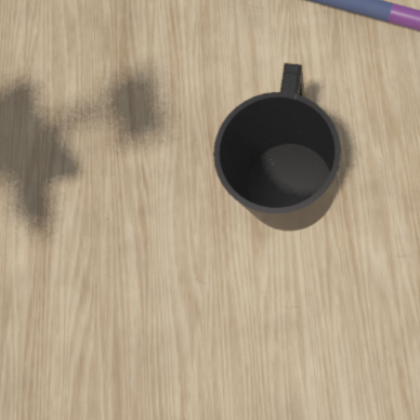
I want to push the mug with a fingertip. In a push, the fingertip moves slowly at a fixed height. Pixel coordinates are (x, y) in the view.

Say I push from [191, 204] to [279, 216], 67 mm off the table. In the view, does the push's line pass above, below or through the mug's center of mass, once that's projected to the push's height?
Below it

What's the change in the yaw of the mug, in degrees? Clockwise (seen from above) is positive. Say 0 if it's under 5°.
-25
